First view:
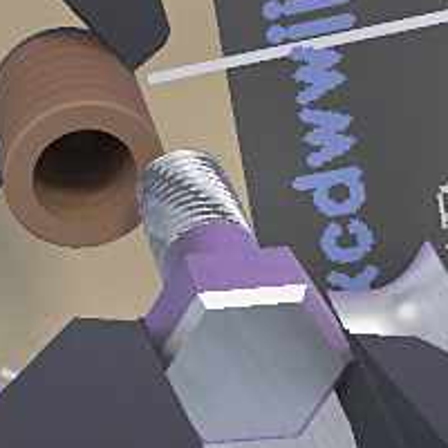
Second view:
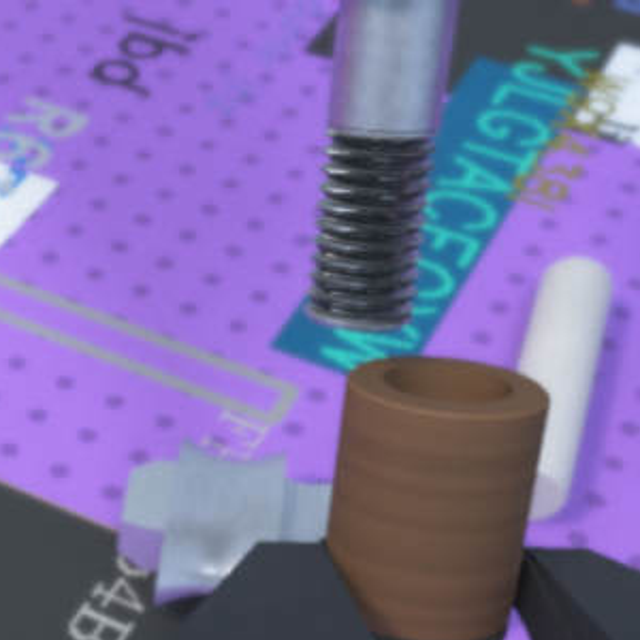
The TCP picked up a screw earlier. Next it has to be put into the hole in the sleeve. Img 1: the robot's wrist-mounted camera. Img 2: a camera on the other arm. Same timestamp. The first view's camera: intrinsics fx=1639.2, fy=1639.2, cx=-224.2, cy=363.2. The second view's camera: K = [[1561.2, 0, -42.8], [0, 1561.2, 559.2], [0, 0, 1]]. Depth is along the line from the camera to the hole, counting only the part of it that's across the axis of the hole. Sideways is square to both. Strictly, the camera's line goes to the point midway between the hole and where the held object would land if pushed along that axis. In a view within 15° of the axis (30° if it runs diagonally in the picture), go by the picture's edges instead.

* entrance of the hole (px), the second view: (447, 382)
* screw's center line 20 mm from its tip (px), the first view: (216, 279)
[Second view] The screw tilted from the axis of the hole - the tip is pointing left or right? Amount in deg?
0 degrees
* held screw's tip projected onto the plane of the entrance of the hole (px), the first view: (175, 174)
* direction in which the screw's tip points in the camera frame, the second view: [-0.02, 0.91, 0.41]
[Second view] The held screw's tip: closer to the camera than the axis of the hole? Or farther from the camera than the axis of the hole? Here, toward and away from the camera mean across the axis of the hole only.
farther
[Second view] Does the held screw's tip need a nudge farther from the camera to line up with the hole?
no
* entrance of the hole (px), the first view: (84, 177)
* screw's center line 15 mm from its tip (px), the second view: (378, 150)
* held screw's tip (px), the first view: (181, 189)
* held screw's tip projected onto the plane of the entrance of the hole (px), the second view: (351, 358)
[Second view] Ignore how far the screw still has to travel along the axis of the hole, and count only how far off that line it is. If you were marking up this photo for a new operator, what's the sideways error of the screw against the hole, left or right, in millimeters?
Left, 8.6 mm
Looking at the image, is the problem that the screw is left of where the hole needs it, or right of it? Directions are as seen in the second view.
It's left of it.
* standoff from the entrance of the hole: 3.9 mm
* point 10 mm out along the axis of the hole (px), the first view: (95, 218)
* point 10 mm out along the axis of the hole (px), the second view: (465, 271)
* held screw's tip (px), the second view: (357, 317)
